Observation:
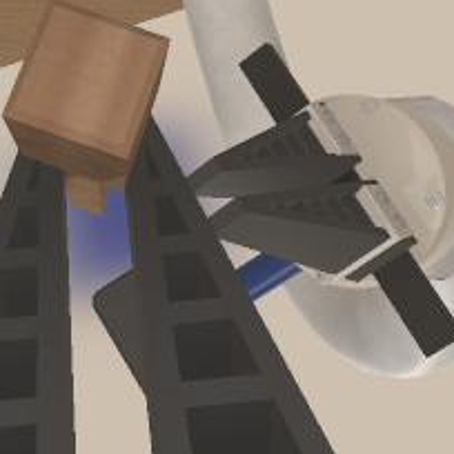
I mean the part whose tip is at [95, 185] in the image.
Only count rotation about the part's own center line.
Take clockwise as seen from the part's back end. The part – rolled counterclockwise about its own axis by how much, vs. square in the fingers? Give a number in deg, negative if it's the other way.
-24
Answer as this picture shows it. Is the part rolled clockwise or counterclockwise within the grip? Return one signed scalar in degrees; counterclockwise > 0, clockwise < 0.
-24
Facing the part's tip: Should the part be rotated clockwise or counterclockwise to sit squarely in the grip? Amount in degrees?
24° clockwise
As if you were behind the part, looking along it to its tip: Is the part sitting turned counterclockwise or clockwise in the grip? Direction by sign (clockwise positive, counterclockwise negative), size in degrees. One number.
24
